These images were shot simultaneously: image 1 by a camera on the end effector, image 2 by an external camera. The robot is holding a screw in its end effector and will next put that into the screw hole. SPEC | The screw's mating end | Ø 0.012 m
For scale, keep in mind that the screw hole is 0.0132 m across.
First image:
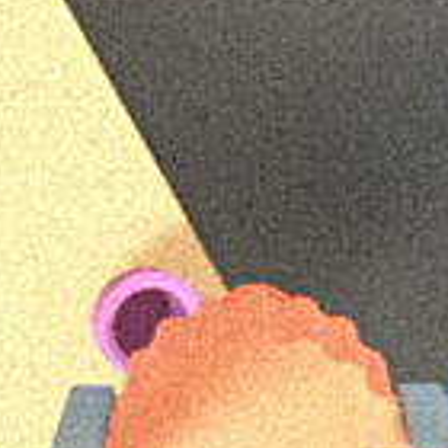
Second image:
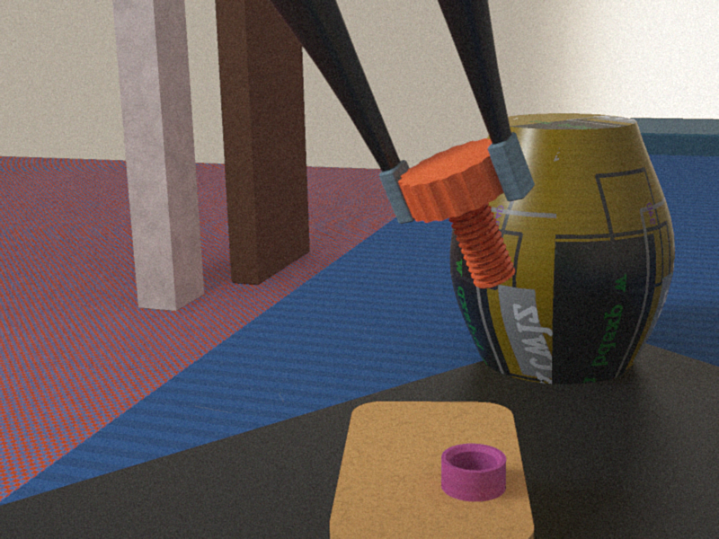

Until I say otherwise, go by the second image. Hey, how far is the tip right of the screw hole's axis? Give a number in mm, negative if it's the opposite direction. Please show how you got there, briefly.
Tip at (495, 278), screw hole at (473, 457)
Gap along the axis ≈ 51.4 mm
Pushed straight in, it lands at (492, 450)
Its miss has a component of 19.0 px right
Scale that way ≈ 3.54 px/mm
Offset = 19.0 / 3.54 = 5.4 mm
Final answer: 5.4
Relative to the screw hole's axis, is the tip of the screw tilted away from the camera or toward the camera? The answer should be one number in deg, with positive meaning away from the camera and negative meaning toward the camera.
7
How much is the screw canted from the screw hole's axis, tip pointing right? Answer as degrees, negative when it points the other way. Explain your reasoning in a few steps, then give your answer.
Tip at (495, 278)
30 mm back along its center line: (456, 179)
If it were straight, that would be at (497, 169)
The difference has a component of 40.4 px left
At about 3.82 px/mm, that's 40.4 / 3.82 = 10.6 mm
Its tail end leans asin(10.6 / 30) = 21° that way, so its tip points right
Final answer: 21
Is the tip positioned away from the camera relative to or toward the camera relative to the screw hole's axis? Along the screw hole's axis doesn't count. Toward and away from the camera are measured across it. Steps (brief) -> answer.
The second image: tip at (495, 278), screw hole at (473, 457)
The first image: tip at (255, 328), screw hole at (153, 327)
Let g be the gap along the axis, d the offset away from the second image's camera, and s the offset to the right in the second image
s ≈ 5.4 mm
In the second image it looks 48.2 mm out along the axis: 0.9 g + 0.44 d = 48.2
In the first image it looks 10.2 mm out along the axis: 0.23 g - 0.86 d + 0.45 s = 10.2
Solving: g = 51.3 mm, d = 4.7 mm
Final answer: Away
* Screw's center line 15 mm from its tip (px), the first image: (255, 381)
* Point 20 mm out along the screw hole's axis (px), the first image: (179, 345)
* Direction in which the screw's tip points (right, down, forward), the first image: [0.00, -0.46, 0.89]
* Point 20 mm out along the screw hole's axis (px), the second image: (474, 391)
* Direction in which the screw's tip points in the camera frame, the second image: [0.38, 0.87, 0.31]
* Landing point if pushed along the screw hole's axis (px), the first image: (169, 287)
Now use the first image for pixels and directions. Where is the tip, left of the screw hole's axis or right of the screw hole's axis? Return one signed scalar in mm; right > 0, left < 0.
2.7
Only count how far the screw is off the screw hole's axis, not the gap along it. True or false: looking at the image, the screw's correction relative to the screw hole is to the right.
False
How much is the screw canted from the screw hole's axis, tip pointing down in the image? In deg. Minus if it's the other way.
-15
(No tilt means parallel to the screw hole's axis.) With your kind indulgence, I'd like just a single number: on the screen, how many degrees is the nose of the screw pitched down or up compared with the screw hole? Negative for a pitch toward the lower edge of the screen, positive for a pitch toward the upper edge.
+15°
